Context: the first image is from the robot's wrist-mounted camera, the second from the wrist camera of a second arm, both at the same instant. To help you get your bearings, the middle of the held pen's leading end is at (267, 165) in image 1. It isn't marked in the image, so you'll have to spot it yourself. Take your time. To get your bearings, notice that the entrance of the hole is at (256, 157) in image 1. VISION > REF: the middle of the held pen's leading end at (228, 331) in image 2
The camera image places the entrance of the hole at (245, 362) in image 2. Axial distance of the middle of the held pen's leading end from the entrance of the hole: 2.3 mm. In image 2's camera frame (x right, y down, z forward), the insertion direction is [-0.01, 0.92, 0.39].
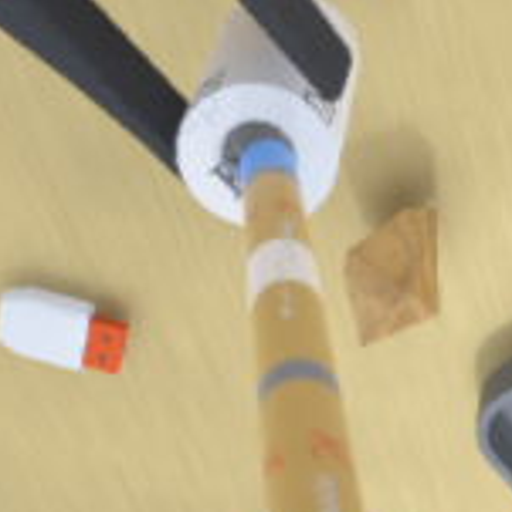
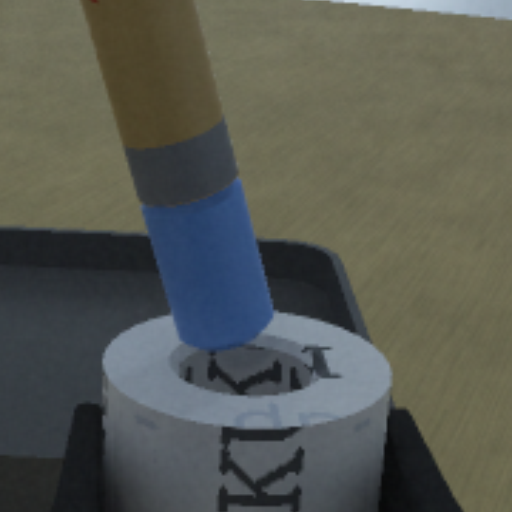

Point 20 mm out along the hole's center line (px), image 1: (236, 223)
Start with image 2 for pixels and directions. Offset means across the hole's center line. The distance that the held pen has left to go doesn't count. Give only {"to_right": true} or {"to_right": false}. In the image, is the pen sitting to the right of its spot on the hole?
{"to_right": false}
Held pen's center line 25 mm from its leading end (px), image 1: (273, 214)
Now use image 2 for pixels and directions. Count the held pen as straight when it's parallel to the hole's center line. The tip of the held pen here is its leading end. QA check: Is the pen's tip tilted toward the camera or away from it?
The tip is tilted 5° away from the camera.
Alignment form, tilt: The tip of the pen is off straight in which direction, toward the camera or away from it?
The tip is off straight by 5° away from the camera.
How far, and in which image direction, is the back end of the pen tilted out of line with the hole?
16° to the left
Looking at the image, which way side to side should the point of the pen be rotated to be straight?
Left
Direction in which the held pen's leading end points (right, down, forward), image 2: [0.28, 0.86, 0.43]
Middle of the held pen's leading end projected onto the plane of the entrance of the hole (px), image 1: (269, 158)
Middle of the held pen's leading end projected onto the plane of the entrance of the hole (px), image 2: (226, 356)
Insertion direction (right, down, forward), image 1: [0.15, -0.62, 0.77]
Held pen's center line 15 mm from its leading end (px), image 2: (185, 176)
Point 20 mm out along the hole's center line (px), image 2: (258, 140)
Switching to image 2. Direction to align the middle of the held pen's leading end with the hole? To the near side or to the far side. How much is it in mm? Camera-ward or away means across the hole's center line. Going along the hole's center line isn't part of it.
Near side, 1.2 mm
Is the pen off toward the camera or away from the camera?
away from the camera
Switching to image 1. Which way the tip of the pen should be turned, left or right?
It should be turned to the right.
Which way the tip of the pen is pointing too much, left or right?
It points too much to the left.
